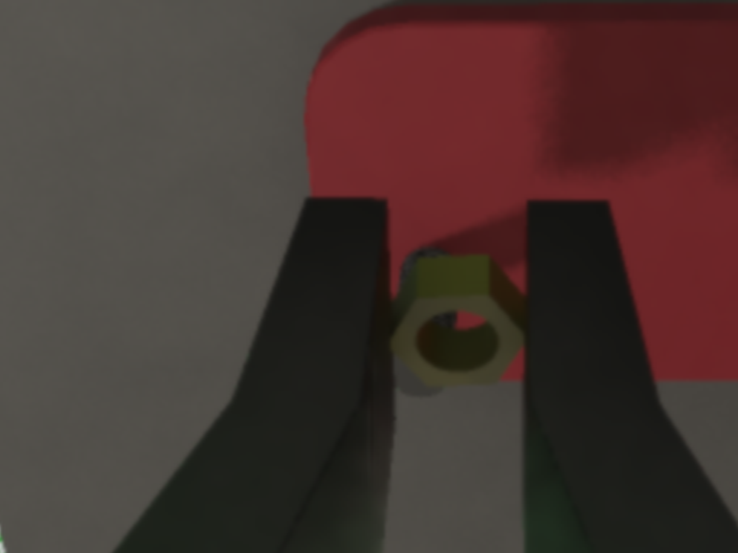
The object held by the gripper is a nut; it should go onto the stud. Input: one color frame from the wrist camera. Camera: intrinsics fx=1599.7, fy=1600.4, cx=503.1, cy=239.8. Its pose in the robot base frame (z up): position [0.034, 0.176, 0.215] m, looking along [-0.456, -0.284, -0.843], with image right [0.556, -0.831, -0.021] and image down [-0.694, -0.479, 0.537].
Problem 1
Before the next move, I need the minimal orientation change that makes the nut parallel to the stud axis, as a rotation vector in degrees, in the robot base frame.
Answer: [-5, 5, 0]

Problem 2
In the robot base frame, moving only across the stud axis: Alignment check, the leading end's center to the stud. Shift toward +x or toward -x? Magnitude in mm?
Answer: -x, 13.2 mm

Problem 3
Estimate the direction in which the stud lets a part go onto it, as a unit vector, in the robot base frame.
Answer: [0.00, 0.00, -1.00]

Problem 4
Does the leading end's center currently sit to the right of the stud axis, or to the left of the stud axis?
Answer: right

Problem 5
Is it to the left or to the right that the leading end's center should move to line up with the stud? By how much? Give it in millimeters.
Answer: left, 2.7 mm

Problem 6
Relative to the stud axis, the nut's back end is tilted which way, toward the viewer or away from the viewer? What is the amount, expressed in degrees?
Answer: away, 7 deg

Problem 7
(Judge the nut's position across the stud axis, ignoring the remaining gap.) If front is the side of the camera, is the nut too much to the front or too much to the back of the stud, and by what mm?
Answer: Too much to the front, 13.6 mm.

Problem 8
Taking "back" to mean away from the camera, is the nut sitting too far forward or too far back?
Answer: too far forward

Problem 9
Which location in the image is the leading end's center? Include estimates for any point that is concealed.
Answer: (458, 298)

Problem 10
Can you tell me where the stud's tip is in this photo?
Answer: (419, 373)

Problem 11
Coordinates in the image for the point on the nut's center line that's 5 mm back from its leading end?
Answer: (457, 341)

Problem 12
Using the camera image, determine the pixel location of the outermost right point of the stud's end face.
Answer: (451, 376)

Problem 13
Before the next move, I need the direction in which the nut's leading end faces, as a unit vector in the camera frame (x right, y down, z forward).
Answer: [0.00, -0.64, 0.77]

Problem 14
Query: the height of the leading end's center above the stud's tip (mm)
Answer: 7.4 mm

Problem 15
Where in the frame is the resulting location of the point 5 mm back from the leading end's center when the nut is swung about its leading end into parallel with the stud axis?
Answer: (455, 335)

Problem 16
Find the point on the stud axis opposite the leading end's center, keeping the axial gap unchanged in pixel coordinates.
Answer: (413, 425)

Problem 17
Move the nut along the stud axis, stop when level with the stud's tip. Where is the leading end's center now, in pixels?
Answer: (462, 249)
